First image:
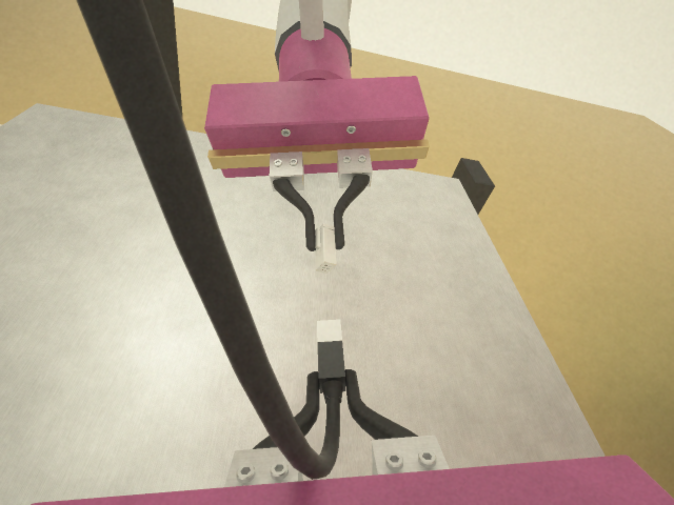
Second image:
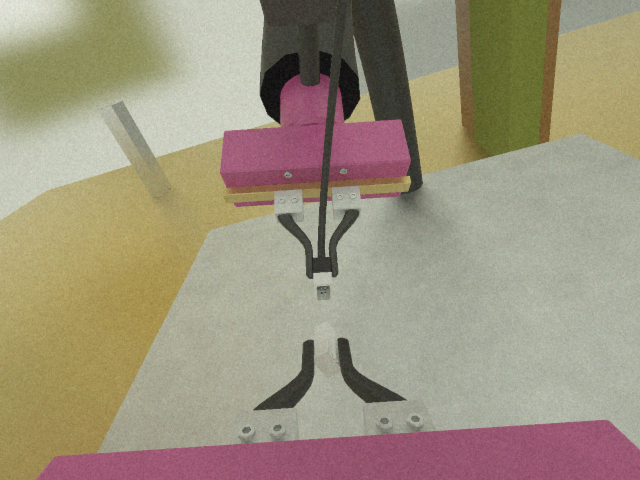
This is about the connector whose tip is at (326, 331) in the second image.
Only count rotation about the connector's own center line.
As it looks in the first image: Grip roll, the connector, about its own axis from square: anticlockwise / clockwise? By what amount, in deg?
31° clockwise
